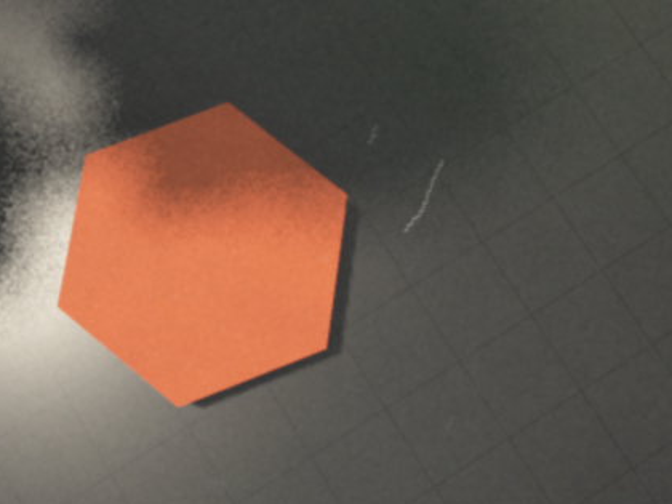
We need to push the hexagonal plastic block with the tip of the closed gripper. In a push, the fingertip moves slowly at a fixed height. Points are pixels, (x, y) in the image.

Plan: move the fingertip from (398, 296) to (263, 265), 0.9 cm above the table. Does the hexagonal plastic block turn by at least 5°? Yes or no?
No
